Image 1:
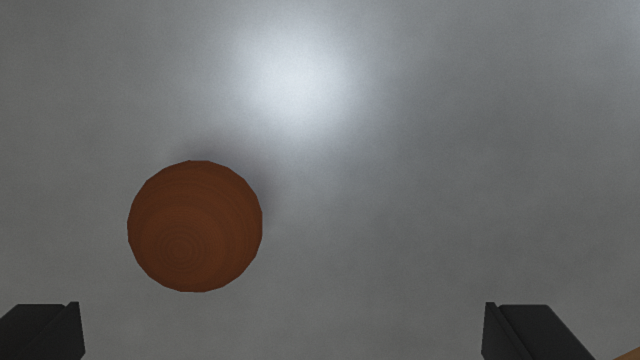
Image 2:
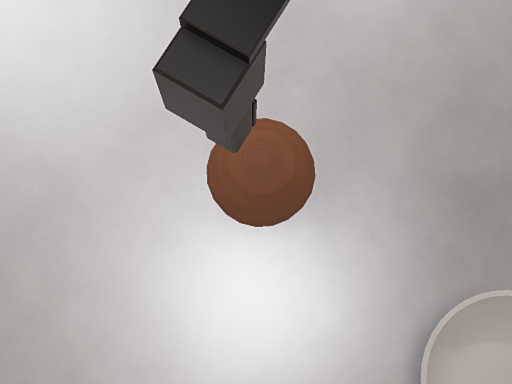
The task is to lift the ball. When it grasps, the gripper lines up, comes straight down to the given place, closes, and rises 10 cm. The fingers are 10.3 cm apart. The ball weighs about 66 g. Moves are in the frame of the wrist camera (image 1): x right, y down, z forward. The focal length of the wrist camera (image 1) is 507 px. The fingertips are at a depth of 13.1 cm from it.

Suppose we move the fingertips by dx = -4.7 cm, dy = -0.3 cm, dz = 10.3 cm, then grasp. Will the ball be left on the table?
No

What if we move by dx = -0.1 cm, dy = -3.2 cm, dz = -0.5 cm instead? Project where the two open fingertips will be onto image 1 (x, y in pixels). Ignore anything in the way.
[68, 204] and [485, 205]

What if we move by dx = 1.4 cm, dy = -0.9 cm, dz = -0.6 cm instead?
[127, 298] and [546, 298]
